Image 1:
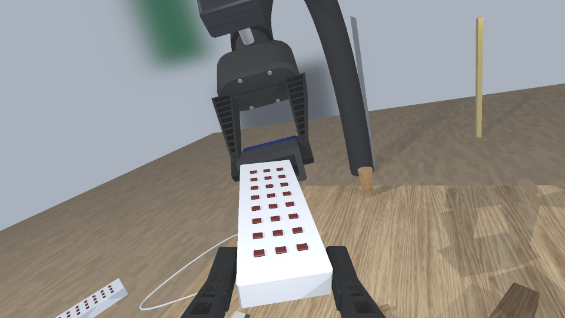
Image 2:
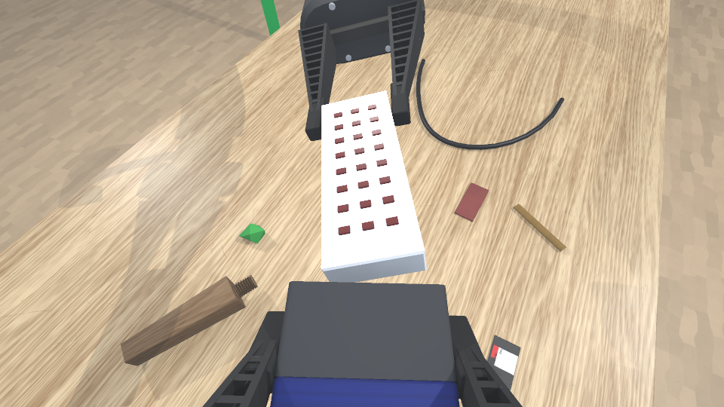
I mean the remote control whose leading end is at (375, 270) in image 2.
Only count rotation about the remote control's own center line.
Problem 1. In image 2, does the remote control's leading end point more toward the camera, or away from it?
Toward
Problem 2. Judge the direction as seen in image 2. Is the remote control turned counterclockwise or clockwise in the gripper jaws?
Clockwise
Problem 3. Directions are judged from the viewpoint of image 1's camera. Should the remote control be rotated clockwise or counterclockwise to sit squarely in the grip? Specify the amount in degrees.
Clockwise, 3 degrees
